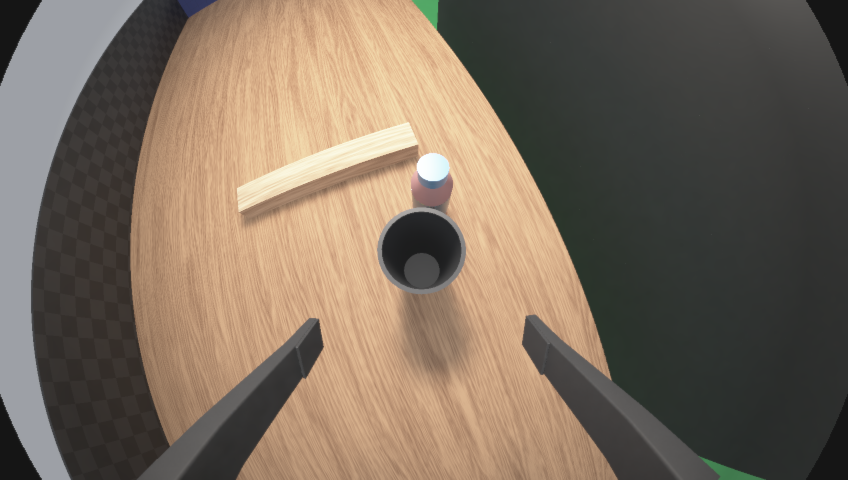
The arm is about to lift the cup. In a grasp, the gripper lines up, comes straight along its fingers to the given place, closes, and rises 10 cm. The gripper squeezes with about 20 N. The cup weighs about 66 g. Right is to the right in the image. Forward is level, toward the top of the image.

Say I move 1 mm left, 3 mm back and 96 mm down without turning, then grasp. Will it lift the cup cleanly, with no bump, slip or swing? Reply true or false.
false

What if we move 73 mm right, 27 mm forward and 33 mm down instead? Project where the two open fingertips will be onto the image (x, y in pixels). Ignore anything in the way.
(451, 290) and (595, 282)

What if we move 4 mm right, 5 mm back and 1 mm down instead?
(328, 343) and (529, 339)
